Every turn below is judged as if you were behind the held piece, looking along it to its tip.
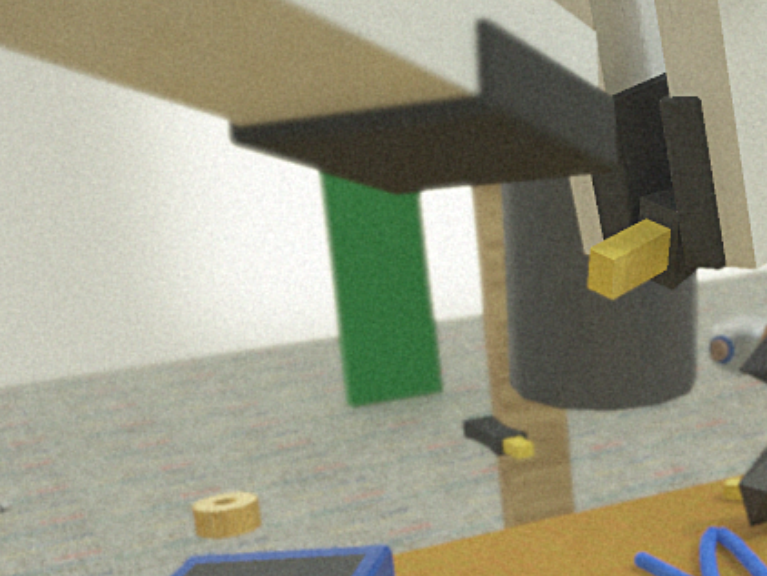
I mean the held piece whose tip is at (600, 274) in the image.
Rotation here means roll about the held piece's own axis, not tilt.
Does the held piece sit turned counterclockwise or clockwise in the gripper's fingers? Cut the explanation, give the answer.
Counterclockwise
